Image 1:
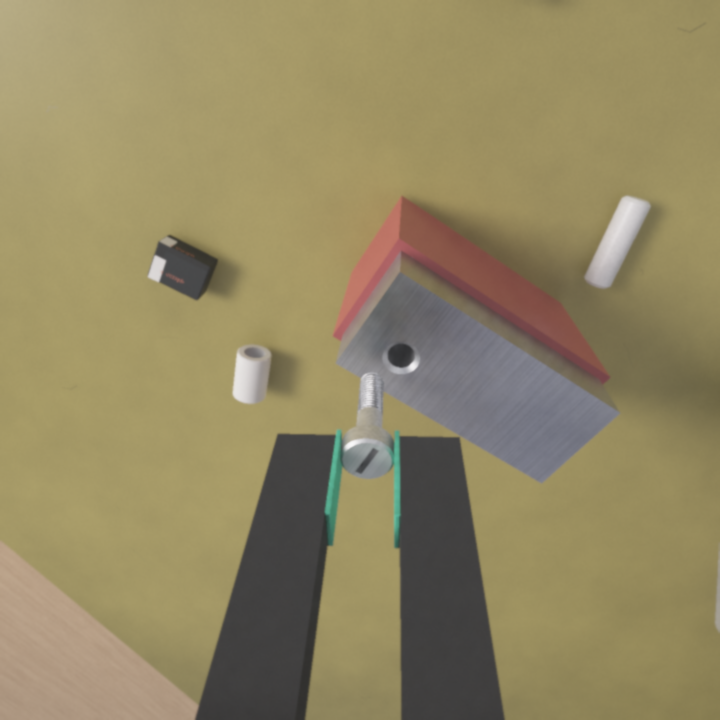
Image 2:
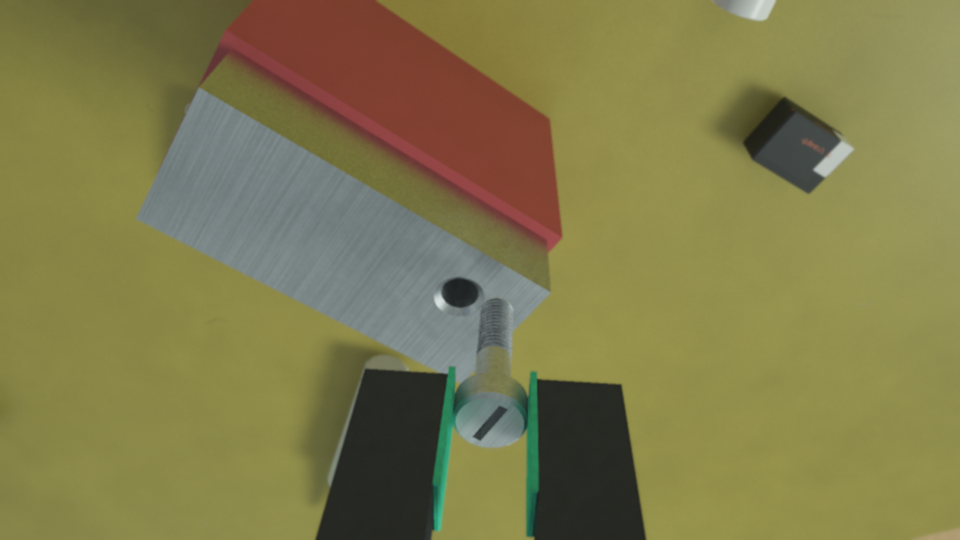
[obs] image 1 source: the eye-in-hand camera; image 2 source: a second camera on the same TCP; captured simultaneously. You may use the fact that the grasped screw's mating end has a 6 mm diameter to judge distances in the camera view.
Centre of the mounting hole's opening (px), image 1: (401, 358)
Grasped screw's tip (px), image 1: (372, 381)
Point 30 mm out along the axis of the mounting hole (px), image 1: (398, 425)
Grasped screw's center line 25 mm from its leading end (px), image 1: (367, 449)
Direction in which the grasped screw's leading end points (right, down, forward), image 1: [0.06, -0.54, 0.84]
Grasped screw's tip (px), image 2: (496, 310)
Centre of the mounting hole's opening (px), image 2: (459, 297)
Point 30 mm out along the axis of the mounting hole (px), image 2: (449, 415)
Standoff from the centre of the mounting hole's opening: 7 mm
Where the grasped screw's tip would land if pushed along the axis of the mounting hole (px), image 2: (497, 285)
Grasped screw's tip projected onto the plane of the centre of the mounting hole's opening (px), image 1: (373, 367)
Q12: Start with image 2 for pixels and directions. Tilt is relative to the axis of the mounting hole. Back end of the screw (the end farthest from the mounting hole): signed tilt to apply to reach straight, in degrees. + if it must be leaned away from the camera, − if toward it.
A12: 4°
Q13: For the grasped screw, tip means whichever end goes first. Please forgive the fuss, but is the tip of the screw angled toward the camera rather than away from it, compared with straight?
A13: No
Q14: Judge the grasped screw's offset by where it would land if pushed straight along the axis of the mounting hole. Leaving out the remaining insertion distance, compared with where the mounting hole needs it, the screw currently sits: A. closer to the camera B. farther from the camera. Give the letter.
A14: A
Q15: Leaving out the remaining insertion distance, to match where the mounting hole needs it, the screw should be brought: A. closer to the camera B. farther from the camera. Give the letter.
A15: B
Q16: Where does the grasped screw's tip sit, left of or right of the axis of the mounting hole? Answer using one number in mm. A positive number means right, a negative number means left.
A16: 7
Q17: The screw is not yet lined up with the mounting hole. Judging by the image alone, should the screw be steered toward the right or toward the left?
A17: Toward the left
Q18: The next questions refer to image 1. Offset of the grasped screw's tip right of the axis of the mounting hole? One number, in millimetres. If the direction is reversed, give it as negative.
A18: -7
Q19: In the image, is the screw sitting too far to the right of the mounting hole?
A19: No
